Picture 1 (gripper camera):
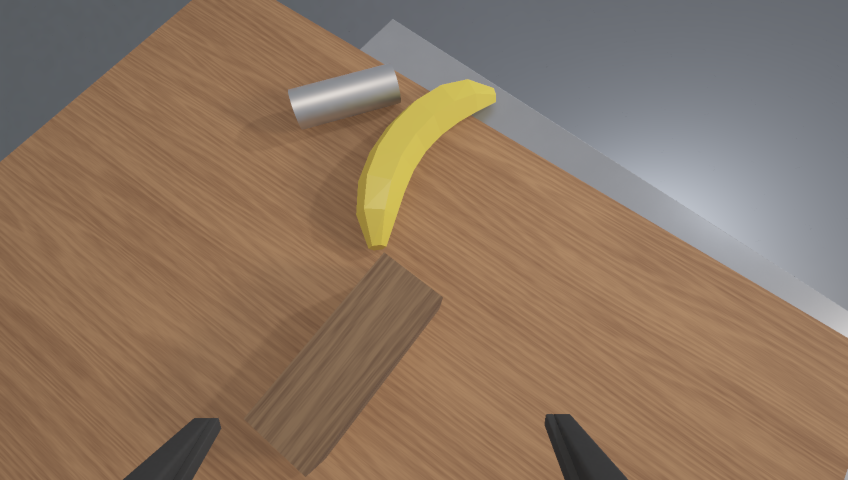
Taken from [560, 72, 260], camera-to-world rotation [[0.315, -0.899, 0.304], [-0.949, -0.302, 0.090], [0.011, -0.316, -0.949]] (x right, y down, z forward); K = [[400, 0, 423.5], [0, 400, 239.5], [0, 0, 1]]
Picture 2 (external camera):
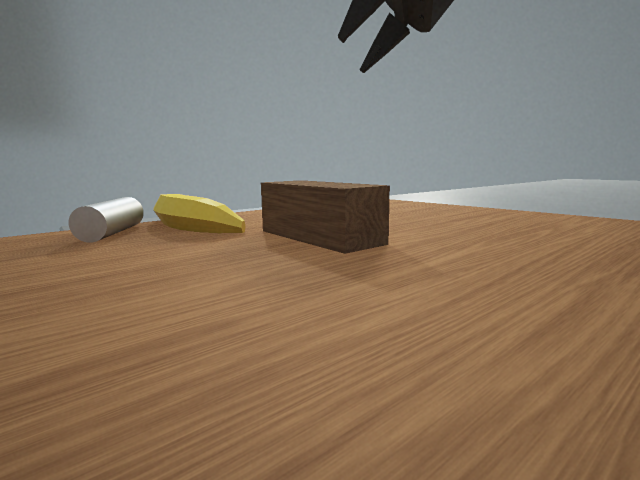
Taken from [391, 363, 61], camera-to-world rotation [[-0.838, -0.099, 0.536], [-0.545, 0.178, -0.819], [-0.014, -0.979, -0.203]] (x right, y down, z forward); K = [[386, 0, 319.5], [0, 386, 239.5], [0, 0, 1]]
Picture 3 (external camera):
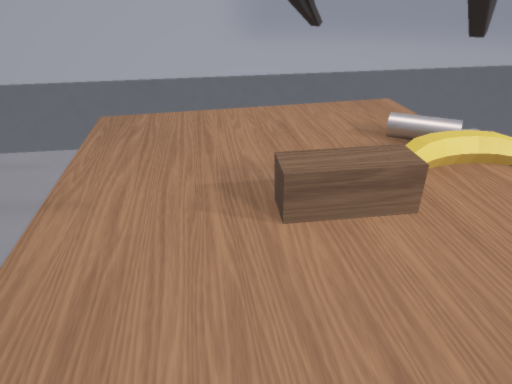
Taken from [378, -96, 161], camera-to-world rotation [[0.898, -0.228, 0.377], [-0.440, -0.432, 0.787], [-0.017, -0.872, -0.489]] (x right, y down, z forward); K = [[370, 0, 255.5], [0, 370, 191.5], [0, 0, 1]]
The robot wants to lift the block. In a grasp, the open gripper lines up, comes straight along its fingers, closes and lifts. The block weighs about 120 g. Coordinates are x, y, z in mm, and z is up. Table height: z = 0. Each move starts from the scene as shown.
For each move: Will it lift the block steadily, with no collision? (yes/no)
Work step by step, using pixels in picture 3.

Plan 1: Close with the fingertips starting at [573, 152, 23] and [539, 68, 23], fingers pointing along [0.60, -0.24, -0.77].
Open fingertips: [330, 157] and [362, 209]
Their height above the table: 23 mm
Way in: clear.
The fingers overlap it by 27 mm from their tips.
Width at the pads: 41 mm
Once gripped, the pads press on it head-on.
Weight: about 120 g
Center of mass: [345, 182]
The pads can hold that.
Answer: yes

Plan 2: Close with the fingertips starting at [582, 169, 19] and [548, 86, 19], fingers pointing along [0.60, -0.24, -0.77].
Open fingertips: [326, 153] and [355, 200]
Their height above the table: 19 mm
Way in: clear.
The fingers overlap it by 33 mm from their tips.
Width at the pads: 41 mm
Once gripped, the pads press on it head-on.
Weight: about 120 g
Center of mass: [345, 182]
The pads can hold that.
Answer: yes
